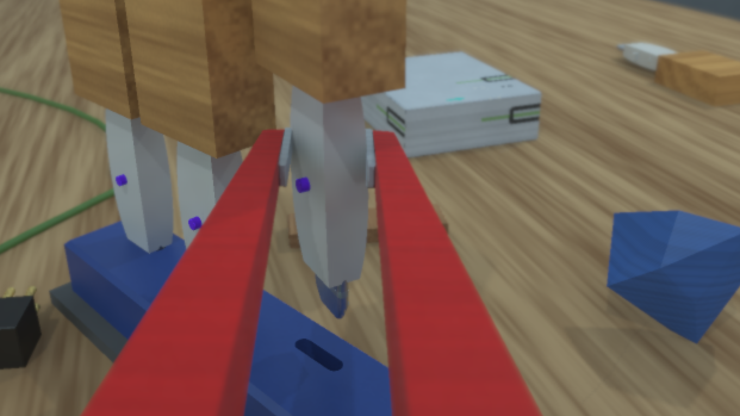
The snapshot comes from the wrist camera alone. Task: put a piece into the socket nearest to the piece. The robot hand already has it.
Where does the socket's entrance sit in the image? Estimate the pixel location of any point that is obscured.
(318, 354)
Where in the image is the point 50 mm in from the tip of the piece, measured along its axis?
(324, 45)
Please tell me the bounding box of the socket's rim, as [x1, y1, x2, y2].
[294, 338, 342, 370]
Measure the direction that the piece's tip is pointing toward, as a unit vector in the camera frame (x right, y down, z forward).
[0.02, 0.93, 0.36]
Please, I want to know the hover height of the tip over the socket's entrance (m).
0.008 m
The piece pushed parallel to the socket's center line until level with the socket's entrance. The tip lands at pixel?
(333, 343)
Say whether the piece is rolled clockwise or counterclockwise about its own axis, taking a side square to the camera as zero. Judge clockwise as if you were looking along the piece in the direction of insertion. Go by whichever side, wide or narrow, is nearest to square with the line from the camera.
counterclockwise
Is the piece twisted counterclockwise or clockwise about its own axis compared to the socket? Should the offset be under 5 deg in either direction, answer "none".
clockwise
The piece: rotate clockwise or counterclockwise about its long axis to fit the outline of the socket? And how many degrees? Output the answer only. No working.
counterclockwise, 17.0 deg
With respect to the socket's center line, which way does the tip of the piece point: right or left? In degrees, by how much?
0.0 deg
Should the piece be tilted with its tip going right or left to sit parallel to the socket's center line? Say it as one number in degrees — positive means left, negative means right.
0.0
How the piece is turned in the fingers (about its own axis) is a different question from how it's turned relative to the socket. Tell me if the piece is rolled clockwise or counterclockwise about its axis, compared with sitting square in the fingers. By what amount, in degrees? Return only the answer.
counterclockwise, 27.8 deg
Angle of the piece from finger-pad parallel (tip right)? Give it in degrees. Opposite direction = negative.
2.1
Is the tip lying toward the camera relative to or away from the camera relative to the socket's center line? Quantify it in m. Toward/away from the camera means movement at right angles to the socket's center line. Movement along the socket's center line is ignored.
away, 0.003 m
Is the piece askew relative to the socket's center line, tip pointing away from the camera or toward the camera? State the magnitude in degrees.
0.0 deg
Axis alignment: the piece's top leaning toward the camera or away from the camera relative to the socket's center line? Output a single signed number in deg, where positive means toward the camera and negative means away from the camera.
0.0
